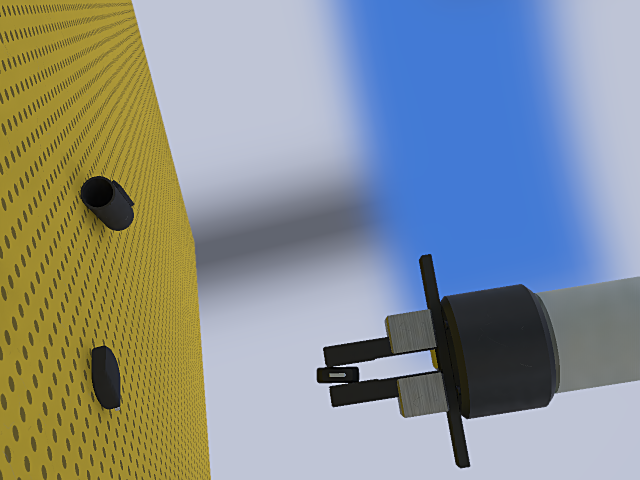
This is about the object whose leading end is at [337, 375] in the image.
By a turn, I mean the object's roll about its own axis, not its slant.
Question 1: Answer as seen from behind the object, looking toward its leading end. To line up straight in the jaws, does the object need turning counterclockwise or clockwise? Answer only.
clockwise
